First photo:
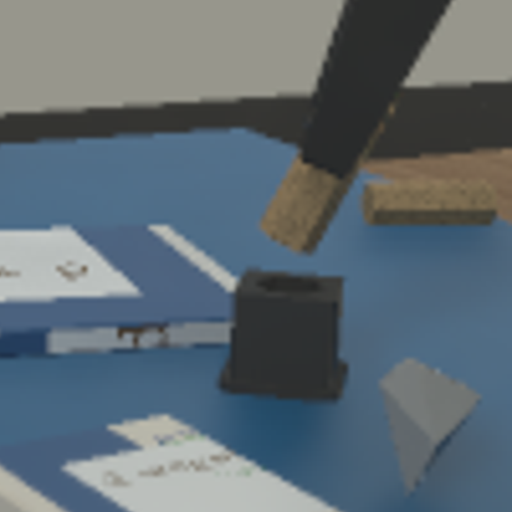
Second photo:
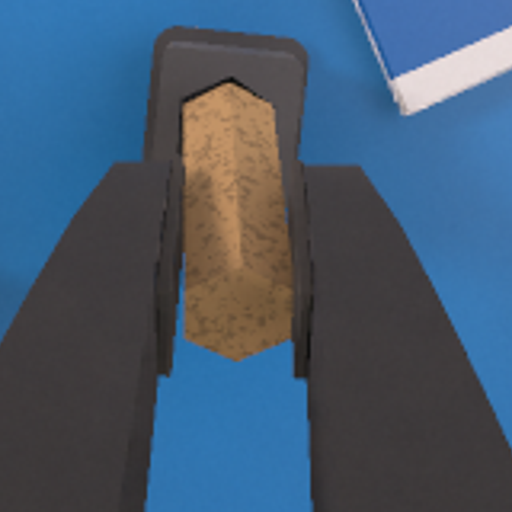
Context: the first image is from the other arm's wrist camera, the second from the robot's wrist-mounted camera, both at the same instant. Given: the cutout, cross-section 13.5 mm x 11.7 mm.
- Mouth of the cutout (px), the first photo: [290, 285]
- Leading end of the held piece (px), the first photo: [285, 240]
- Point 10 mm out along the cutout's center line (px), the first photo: [293, 233]
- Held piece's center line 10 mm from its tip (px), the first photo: [310, 194]
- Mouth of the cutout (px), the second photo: [225, 130]
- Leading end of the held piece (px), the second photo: [227, 126]
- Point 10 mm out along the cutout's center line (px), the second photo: [226, 140]
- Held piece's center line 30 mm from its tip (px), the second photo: [237, 287]
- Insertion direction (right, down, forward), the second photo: [0.03, -0.01, 1.00]
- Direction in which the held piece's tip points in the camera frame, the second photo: [0.01, -0.42, 0.91]
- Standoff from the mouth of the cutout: 9 mm
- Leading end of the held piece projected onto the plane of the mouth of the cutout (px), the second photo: [227, 118]
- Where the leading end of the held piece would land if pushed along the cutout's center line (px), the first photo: [282, 284]

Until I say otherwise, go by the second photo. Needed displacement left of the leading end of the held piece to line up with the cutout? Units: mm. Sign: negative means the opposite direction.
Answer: 0

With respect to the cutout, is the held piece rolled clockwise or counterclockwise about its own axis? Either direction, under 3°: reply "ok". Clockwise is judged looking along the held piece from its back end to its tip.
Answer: Counterclockwise

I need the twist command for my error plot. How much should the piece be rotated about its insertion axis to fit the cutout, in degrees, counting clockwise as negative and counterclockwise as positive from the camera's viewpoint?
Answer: -5°

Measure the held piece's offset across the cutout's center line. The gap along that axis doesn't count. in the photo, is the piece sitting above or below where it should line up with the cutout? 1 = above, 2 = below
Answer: 1

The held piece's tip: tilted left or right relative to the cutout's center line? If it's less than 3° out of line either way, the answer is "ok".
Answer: ok

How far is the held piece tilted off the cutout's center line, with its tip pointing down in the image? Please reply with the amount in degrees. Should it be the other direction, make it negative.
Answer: -25

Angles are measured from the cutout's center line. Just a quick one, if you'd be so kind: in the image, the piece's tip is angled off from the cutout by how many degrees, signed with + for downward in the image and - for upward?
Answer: -25°
